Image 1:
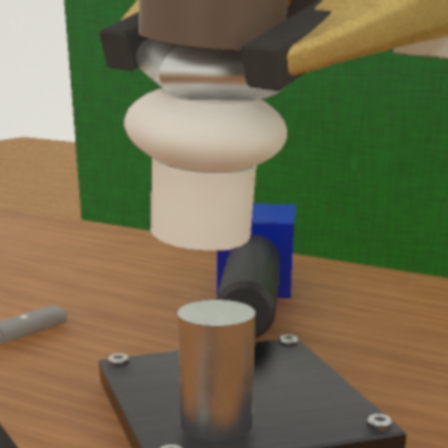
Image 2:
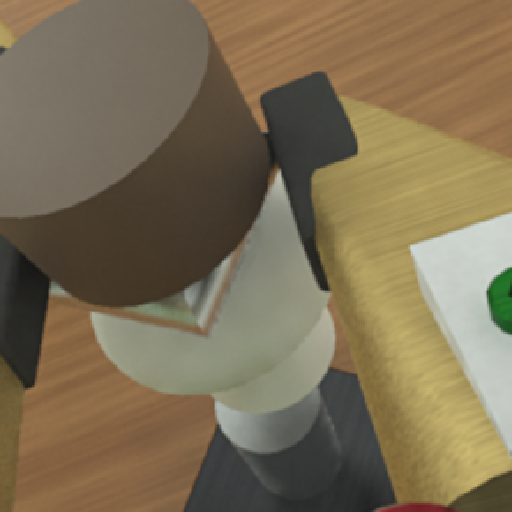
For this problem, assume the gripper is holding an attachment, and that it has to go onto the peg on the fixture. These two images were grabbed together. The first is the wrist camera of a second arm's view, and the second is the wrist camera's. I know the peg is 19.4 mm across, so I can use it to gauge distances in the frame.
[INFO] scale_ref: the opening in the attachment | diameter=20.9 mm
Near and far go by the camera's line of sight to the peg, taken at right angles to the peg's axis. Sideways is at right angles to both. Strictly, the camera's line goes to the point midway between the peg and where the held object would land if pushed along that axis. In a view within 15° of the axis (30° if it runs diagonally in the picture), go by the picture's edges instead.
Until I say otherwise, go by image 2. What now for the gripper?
Swing the attachment's upper end 6° to the right and 3° toward the viewer, pivoting on its leading end. Shift the attachment 4 mm to the left. Then push it straight on.
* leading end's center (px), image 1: [200, 233]
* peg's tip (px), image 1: [216, 312]
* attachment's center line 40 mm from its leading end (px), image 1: [210, 50]
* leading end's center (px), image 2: [263, 345]
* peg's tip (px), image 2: [266, 401]
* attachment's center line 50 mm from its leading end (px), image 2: [118, 156]
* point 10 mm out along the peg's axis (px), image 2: [254, 379]
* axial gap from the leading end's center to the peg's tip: 19 mm
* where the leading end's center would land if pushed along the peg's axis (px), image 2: [285, 390]
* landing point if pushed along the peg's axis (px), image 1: [201, 310]

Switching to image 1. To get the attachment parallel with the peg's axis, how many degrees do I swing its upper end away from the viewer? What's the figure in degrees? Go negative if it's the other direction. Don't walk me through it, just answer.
6

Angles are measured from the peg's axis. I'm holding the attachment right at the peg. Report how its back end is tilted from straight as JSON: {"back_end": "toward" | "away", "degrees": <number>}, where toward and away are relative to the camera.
{"back_end": "toward", "degrees": 6}

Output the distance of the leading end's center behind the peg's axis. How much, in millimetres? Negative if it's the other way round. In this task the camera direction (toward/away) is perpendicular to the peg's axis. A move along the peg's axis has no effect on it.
2
